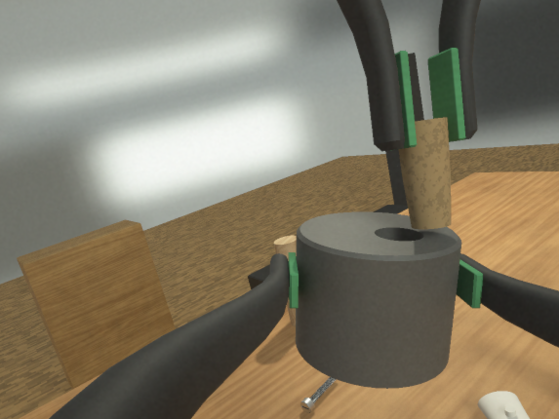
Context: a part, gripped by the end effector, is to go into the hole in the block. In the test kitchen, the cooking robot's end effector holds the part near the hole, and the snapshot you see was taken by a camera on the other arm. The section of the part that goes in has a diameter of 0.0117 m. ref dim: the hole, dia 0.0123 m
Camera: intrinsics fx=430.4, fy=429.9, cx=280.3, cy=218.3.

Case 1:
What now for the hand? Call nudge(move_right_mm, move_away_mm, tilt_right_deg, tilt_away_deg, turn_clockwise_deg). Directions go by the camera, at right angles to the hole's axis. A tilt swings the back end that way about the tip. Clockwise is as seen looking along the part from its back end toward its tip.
nudge(-7.8, -2.6, 10, -5, 0)
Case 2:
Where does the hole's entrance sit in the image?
[398, 233]
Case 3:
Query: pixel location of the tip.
[431, 225]
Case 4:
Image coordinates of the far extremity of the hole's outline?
[399, 227]
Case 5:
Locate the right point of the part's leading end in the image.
[451, 223]
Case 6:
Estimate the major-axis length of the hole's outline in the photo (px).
49
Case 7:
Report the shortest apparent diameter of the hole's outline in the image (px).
13
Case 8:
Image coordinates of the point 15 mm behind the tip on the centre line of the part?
[425, 167]
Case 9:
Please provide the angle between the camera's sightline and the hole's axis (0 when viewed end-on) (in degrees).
73.9
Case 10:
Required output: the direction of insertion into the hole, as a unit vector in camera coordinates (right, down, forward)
[0.00, 0.97, 0.25]
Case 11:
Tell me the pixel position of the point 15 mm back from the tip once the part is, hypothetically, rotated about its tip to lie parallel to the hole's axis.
[436, 167]
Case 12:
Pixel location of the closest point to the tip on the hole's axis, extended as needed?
[399, 225]
